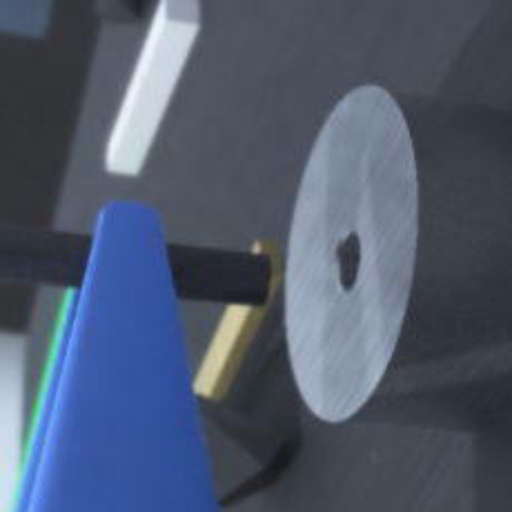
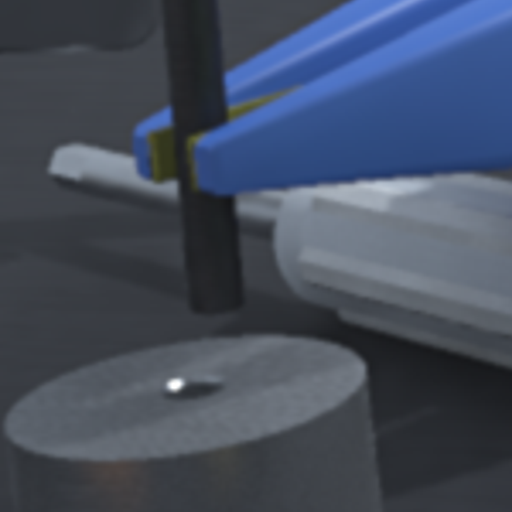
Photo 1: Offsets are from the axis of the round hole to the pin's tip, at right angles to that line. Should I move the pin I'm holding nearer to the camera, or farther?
I should move it nearer.

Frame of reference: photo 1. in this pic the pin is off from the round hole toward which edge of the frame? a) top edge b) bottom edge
b

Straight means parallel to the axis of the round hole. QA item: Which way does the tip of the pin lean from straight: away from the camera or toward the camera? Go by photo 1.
The tip leans 4.8° toward the camera.
